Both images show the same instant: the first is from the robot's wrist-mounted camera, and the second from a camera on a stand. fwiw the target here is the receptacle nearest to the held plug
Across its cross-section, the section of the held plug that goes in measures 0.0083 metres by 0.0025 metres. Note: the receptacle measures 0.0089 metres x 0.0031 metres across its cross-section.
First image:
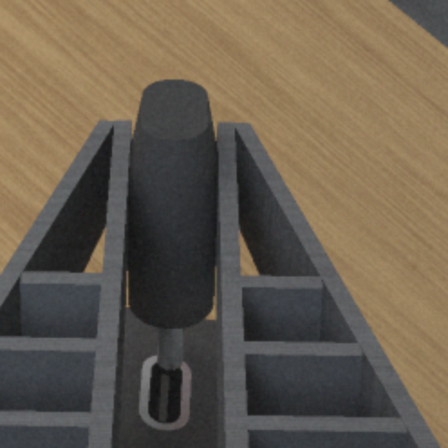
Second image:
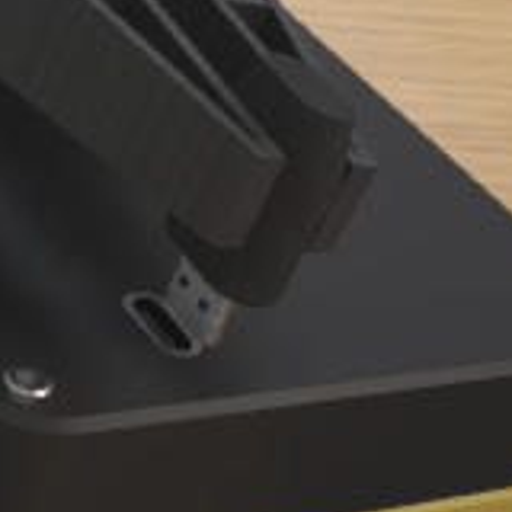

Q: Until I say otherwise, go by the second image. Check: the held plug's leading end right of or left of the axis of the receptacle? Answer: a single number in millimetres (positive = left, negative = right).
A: -2

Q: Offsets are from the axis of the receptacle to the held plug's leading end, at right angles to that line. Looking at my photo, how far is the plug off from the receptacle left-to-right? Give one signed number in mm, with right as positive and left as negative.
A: +2 mm

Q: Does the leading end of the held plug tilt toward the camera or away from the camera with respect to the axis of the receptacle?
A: Toward

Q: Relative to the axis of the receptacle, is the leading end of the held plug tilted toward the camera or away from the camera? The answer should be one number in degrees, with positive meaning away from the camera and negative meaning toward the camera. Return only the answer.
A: -3.0

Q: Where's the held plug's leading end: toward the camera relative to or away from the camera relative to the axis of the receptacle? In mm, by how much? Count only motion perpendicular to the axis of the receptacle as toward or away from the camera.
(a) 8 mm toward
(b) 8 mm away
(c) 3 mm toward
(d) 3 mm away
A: c

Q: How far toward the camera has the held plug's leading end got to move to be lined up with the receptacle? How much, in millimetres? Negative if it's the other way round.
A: -3

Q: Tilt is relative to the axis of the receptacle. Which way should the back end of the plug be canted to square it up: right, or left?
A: It should be canted left.
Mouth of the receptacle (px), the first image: (165, 391)
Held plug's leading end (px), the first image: (170, 344)
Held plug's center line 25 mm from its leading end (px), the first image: (174, 124)
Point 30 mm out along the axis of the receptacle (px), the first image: (217, 139)
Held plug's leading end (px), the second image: (189, 321)
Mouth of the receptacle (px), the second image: (161, 324)
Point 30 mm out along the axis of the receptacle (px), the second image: (246, 51)
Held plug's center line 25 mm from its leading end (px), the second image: (301, 101)
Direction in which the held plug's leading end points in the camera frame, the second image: [-0.40, 0.82, 0.40]
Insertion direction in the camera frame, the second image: [-0.26, 0.86, 0.45]
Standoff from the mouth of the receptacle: 3 mm
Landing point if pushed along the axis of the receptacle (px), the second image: (181, 346)
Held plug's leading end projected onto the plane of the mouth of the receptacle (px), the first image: (165, 366)

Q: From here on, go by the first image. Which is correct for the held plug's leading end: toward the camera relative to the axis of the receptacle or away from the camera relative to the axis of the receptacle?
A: Away
